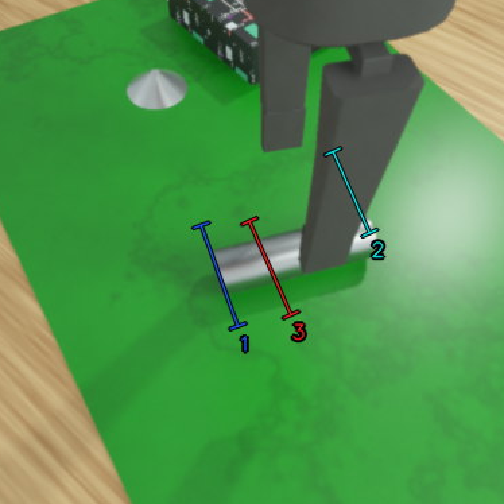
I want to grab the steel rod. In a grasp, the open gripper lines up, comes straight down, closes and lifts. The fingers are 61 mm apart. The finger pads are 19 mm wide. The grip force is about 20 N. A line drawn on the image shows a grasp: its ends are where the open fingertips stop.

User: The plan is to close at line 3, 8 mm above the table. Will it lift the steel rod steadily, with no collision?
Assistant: Yes
